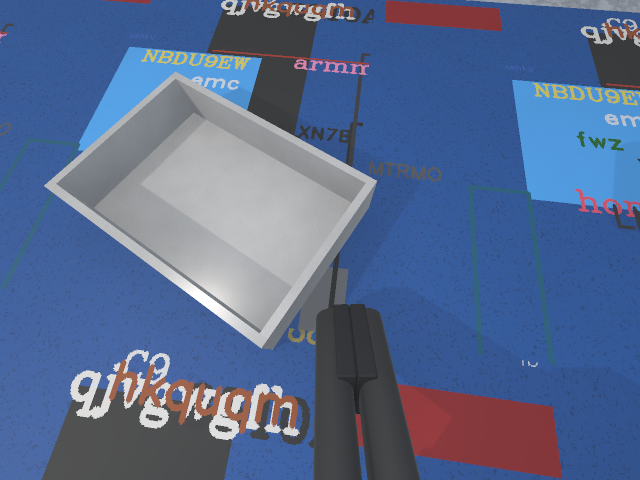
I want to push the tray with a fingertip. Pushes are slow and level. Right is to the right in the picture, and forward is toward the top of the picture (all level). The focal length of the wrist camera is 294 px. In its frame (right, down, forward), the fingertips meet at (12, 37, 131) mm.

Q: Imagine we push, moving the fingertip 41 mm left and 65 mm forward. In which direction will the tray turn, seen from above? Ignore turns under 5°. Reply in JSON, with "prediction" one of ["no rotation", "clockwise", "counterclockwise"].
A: {"prediction": "counterclockwise"}
